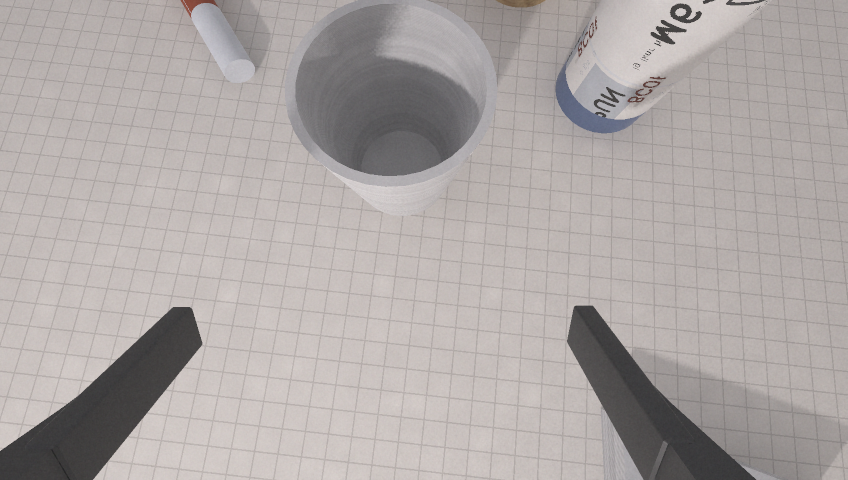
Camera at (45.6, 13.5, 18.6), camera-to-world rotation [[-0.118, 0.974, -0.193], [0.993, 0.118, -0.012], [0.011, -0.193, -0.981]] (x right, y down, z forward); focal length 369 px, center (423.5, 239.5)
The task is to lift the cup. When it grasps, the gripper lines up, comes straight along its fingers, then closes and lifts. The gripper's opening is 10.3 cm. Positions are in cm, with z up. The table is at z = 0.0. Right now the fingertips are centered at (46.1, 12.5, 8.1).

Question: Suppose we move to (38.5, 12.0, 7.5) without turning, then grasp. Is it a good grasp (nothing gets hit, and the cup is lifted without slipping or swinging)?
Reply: Yes

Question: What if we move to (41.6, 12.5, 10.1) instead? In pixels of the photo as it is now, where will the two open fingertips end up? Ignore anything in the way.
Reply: (193, 142) and (609, 142)

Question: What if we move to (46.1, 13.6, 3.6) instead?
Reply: (290, 324) and (549, 323)

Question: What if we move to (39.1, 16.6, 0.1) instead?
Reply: (395, 193) and (591, 193)

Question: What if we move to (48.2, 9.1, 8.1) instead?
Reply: (51, 389) and (437, 386)
